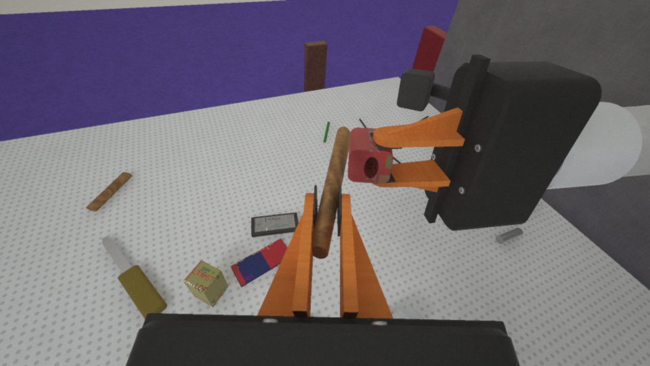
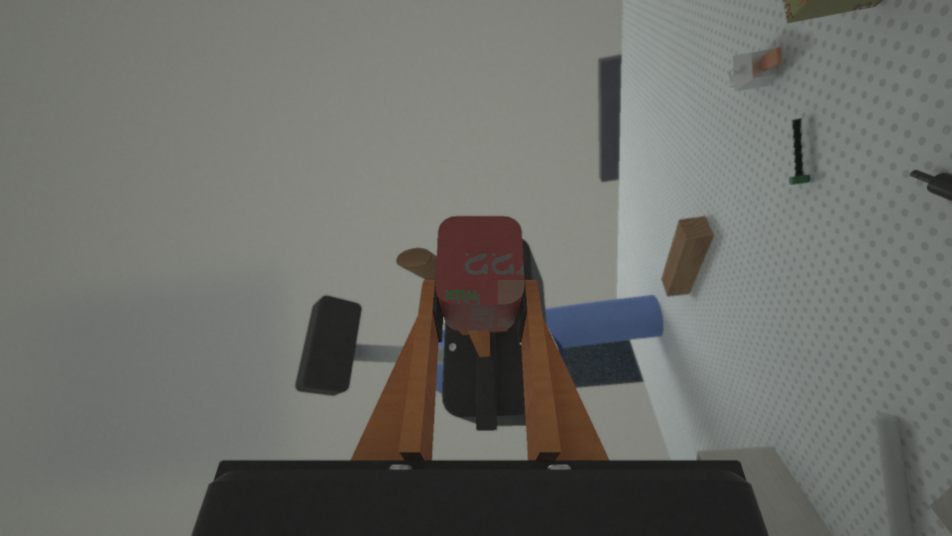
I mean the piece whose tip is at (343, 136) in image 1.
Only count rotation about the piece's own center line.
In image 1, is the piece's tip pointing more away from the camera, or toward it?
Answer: Away
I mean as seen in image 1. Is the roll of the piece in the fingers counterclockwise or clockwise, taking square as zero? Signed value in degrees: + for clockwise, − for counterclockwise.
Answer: -2
